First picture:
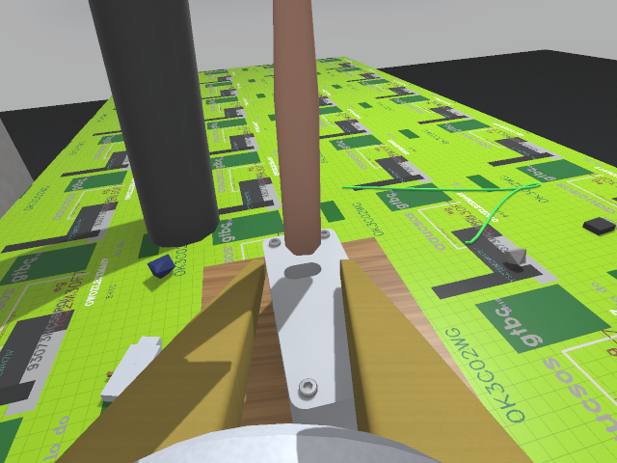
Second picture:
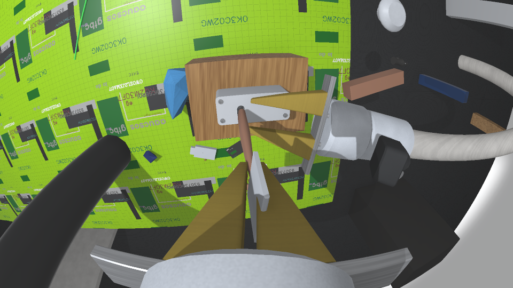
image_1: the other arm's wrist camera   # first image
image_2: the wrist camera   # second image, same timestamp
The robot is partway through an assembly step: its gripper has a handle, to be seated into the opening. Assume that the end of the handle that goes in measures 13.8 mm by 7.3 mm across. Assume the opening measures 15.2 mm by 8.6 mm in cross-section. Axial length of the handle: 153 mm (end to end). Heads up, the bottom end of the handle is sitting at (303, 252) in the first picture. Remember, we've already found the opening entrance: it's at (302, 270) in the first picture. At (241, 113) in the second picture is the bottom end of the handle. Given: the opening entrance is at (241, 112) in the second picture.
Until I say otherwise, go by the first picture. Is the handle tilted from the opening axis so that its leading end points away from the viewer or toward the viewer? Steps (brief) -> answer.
If it were straight, the handle would be seen about 53° from end-on
It's seen about 55° from end-on
Its back end leans 55 - 53 = 2° away from the viewer, so its leading end points toward the viewer
Final answer: Toward
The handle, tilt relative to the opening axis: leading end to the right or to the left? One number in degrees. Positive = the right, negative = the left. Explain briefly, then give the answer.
Leading end at (303, 252)
50 mm back along its center line: (297, 121)
If it were straight, that would be at (292, 123)
The difference has a component of 5.5 px to the right
At about 3.19 px/mm, that's 5.5 / 3.19 = 1.7 mm
Its back end leans asin(1.7 / 50) = 2° that way, so its leading end points to the left
Final answer: -2
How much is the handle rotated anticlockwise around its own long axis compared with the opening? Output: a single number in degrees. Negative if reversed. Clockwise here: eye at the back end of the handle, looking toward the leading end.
-10
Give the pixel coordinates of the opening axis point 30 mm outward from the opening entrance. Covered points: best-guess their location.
(296, 205)
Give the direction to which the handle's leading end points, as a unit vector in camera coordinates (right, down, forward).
[0.03, 0.86, 0.52]
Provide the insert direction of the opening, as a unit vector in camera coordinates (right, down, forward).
[0.06, 0.83, 0.55]
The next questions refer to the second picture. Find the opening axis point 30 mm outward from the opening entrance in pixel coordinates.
(243, 122)
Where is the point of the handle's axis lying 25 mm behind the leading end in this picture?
(242, 121)
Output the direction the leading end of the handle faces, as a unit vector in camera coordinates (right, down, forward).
[-0.12, -0.44, 0.89]
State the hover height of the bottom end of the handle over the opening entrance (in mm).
8.7
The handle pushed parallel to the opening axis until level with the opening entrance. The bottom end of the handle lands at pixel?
(240, 111)
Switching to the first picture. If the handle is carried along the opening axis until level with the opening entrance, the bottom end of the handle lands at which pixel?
(304, 269)
